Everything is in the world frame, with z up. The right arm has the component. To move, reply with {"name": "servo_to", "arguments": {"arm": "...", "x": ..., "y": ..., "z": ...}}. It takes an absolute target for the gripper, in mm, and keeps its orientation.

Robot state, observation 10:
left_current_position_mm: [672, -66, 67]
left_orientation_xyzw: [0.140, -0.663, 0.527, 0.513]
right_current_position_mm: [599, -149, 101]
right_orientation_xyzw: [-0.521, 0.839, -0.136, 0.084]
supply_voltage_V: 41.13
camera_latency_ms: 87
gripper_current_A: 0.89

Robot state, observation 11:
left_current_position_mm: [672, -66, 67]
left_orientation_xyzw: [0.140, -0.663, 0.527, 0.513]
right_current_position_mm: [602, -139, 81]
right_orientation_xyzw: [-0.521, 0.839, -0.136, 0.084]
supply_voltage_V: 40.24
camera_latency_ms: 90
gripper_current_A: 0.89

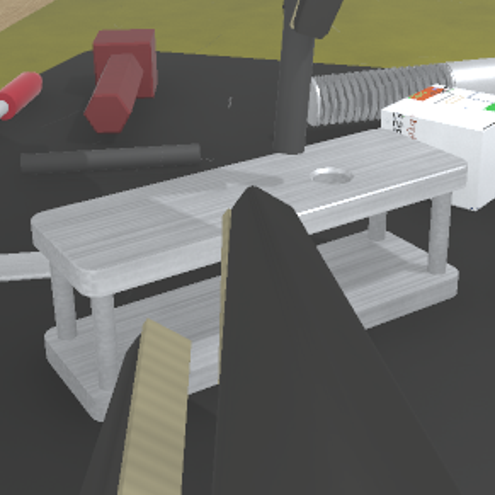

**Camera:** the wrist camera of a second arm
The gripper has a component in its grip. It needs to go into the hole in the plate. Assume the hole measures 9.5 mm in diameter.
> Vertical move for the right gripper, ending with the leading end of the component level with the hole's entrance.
{"name": "servo_to", "arguments": {"arm": "right", "x": 602, "y": -139, "z": 72}}
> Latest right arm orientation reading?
[-0.521, 0.839, -0.136, 0.084]
